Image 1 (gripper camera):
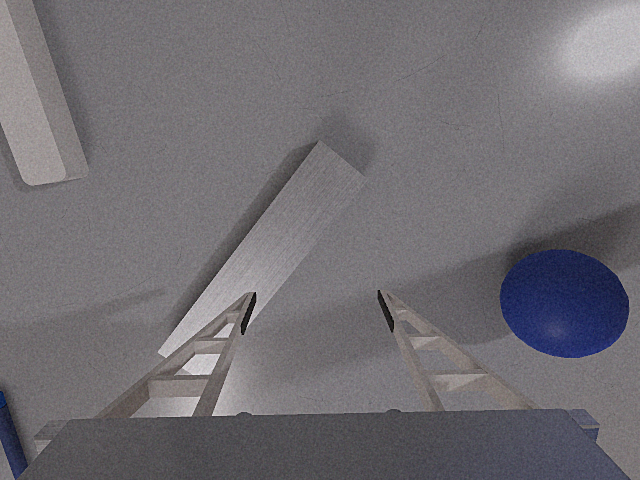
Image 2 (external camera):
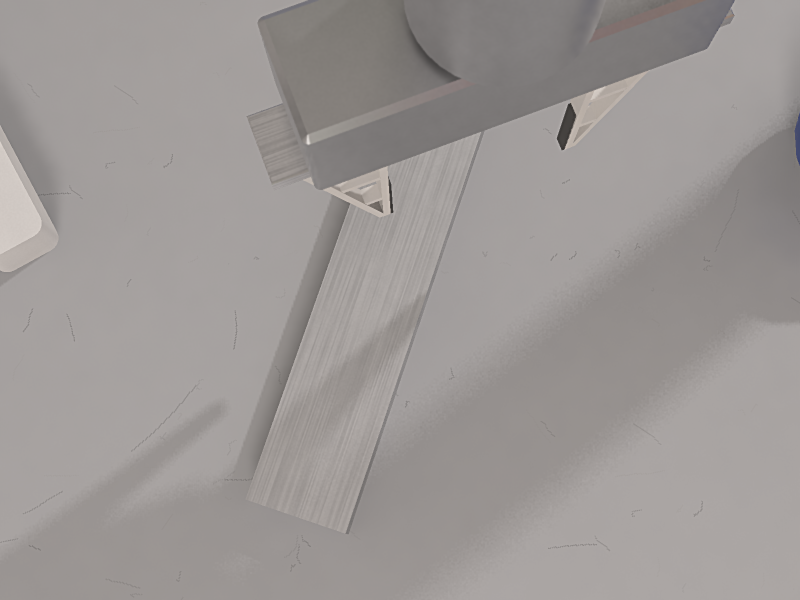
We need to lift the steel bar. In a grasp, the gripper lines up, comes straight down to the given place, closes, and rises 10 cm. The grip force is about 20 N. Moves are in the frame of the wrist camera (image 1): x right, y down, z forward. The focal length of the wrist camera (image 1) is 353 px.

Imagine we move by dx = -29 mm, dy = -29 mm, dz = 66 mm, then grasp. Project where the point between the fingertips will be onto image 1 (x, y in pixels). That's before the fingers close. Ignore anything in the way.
[275, 239]

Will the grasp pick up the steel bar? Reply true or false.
false
